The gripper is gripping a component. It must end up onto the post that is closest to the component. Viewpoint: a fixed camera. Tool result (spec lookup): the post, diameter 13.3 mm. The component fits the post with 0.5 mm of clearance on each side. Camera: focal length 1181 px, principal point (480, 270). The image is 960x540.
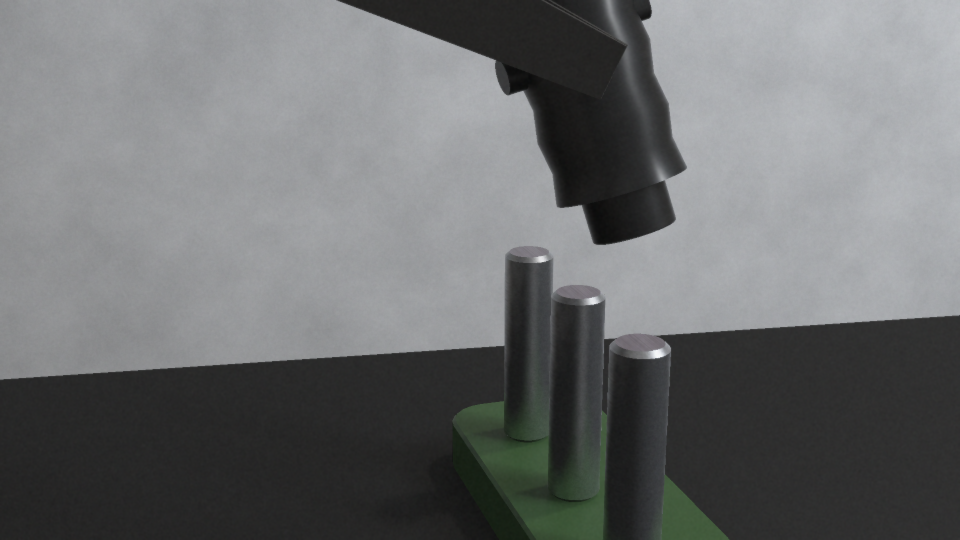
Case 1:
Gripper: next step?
Tilt the component's upper end 18.5° right and 6.2° closer to the camera, pivoting on its bottom. Move the component 2 mm right. Then slide it straight on.
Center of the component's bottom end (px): (634, 231)
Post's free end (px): (640, 342)
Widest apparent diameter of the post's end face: 50 px
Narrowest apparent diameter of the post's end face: 18 px
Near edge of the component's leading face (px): (632, 239)
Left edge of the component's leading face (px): (593, 243)
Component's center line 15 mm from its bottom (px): (614, 163)
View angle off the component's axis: 81.4°
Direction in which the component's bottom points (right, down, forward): [0.30, 0.94, 0.14]
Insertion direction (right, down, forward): [0.00, 0.95, 0.30]
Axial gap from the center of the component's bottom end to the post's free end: 25 mm
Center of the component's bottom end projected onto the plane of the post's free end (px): (630, 342)
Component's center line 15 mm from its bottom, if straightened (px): (637, 161)
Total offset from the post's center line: 2 mm
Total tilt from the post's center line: 19.5°
